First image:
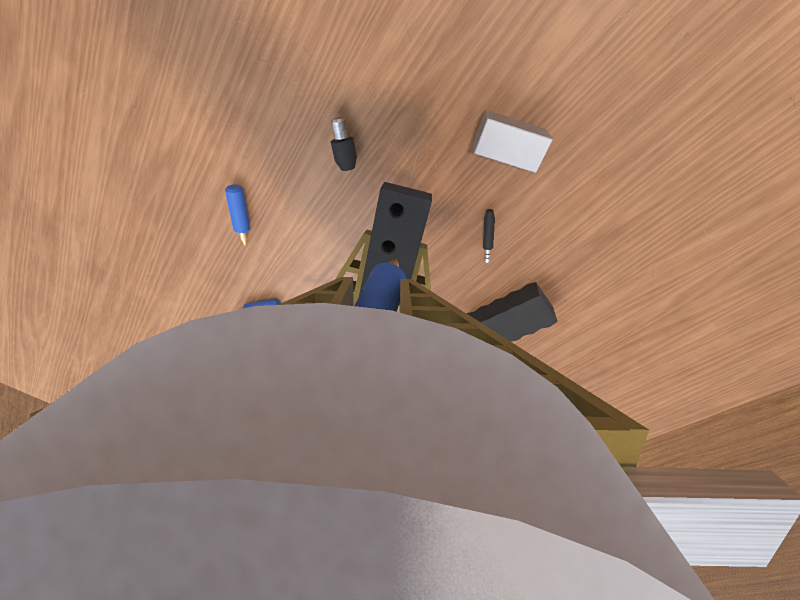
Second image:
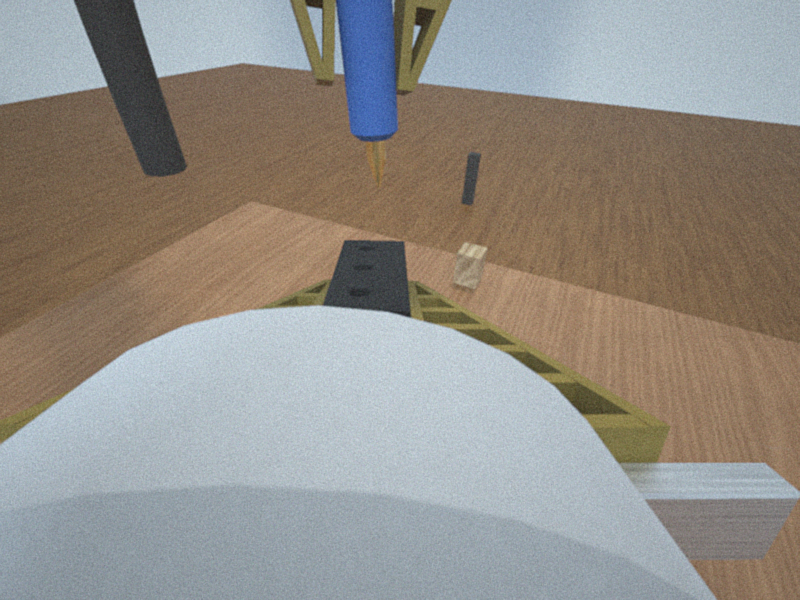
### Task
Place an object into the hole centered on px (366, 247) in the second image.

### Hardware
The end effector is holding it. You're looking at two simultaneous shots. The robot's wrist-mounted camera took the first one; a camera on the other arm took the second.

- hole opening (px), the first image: (396,210)
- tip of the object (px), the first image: (396,258)
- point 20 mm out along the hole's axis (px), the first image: (392,222)
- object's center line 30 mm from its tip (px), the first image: (380,298)
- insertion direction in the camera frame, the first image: [0.08, -0.46, 0.88]
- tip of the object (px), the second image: (378,187)
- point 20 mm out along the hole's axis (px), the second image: (365,193)
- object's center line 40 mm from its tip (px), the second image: (366,29)
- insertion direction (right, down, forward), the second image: [-0.03, 0.88, 0.48]
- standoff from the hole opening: 25 mm
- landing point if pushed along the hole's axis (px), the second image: (378,260)
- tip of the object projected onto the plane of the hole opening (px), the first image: (401,239)
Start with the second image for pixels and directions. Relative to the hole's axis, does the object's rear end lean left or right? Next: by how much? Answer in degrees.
left, 5 degrees
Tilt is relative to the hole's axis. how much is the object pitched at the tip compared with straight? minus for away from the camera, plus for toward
-7°
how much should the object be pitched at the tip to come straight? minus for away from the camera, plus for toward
+7°
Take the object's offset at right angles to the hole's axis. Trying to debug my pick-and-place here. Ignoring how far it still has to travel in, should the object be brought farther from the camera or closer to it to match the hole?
Farther
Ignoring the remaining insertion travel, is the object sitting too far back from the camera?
No.
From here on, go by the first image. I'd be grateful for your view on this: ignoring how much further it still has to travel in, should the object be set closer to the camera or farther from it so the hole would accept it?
closer
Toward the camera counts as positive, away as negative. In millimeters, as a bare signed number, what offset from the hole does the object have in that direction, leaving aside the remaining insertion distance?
-13
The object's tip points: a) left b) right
b
